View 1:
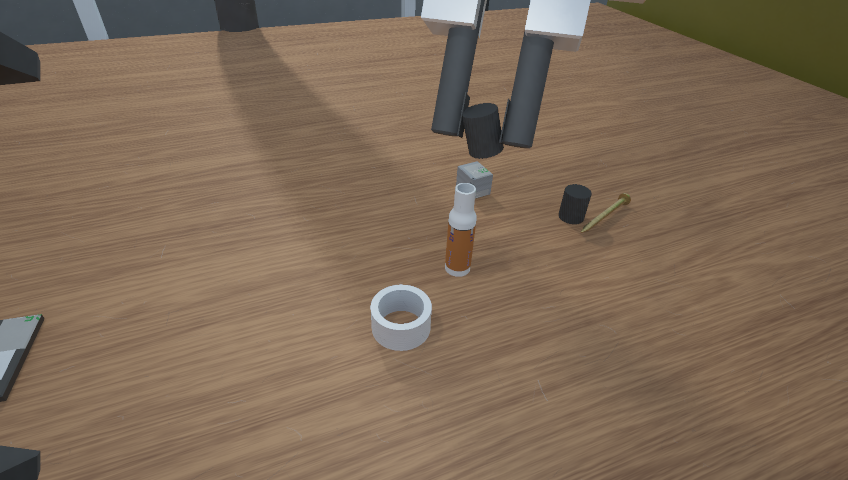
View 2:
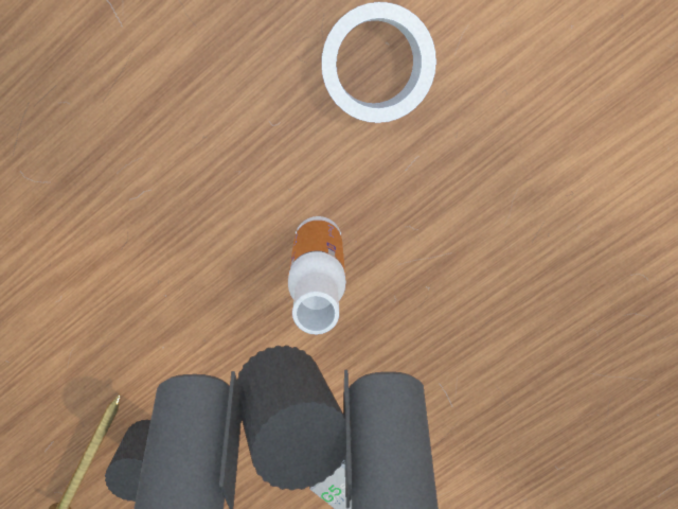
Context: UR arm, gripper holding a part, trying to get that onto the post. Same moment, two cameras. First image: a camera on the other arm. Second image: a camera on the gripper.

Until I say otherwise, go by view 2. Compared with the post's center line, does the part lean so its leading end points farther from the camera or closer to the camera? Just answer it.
Farther
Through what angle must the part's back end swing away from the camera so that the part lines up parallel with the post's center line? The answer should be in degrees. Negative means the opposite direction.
2
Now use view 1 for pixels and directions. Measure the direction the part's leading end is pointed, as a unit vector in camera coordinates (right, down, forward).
[0.23, 0.79, 0.56]
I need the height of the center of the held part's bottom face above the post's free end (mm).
19.3
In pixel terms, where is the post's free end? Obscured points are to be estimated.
(465, 188)
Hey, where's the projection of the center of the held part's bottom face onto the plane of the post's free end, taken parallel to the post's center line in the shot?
(481, 184)
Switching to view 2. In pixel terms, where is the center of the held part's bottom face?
(278, 384)
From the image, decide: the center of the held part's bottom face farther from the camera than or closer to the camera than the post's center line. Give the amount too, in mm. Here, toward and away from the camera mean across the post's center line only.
6.4 mm farther
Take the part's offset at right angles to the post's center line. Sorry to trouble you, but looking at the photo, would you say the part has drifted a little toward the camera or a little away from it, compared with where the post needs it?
away
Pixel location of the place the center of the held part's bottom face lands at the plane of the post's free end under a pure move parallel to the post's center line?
(284, 337)
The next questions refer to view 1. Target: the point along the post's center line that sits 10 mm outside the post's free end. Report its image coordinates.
(467, 170)
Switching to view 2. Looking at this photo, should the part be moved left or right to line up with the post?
It should be moved right.
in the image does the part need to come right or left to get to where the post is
right
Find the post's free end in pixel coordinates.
(315, 313)
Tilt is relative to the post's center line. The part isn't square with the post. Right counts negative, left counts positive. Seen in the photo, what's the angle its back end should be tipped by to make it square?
15°
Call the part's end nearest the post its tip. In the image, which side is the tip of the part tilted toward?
Left
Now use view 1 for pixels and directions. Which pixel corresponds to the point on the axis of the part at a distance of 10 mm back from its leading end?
(483, 130)
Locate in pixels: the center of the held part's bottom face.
(486, 150)
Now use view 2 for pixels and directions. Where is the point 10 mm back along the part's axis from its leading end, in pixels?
(289, 412)
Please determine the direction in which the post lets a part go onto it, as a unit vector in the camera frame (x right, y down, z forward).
[-0.02, -0.33, 0.94]
